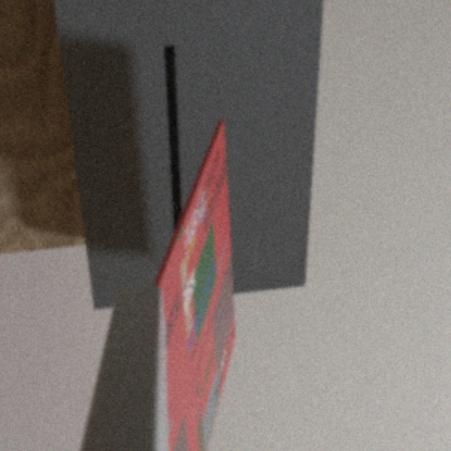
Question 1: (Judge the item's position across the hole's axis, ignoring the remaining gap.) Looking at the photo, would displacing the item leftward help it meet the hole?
Yes
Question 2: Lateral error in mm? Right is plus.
6 mm
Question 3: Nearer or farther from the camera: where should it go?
nearer
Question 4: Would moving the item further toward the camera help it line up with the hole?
Yes
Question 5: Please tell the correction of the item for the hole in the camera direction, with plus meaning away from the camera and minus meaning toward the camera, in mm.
-6 mm
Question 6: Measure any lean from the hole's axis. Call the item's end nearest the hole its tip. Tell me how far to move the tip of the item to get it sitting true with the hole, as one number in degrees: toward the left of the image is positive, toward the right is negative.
18°
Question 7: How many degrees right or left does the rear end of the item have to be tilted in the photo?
18° right.
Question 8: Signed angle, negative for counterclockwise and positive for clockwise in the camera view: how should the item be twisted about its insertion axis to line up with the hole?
3°
